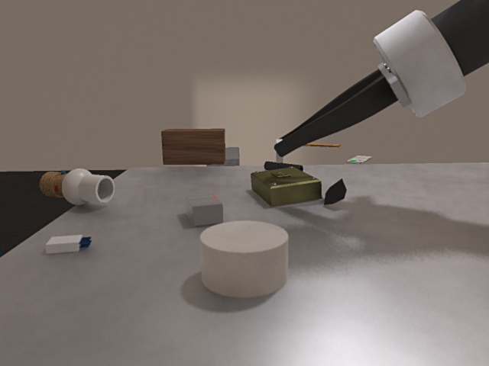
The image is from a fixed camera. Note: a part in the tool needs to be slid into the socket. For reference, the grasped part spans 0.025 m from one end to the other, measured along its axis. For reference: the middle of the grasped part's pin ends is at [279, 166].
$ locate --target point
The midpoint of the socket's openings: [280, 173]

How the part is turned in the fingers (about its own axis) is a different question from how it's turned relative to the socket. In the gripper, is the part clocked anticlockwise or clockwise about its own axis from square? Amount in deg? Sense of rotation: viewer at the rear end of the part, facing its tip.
Can't tell exactly from this view: somewhere between 19 deg clockwise and 22 deg anticlockwise. A closer look or another angle would help.
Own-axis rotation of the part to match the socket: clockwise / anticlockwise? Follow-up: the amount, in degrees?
Hard to tell from this view: probably between 2 deg clockwise and 39 deg anticlockwise. I'd look again from closer, or from another side.
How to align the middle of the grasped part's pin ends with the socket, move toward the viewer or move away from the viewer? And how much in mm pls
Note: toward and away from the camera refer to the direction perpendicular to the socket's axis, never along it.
Unclear from this view: probably between 6.0 mm toward and 12.0 mm away. I'd look again from closer, or from another side.
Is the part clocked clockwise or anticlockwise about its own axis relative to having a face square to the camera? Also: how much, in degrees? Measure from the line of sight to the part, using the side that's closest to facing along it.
Hard to tell from this view: somewhere between 19 deg clockwise and 22 deg anticlockwise. I'd look again from closer, or from another side.
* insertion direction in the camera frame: [0.08, 0.97, 0.24]
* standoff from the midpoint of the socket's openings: 7.6 mm
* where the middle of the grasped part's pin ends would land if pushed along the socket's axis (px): [280, 174]
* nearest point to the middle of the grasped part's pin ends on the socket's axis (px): [280, 165]
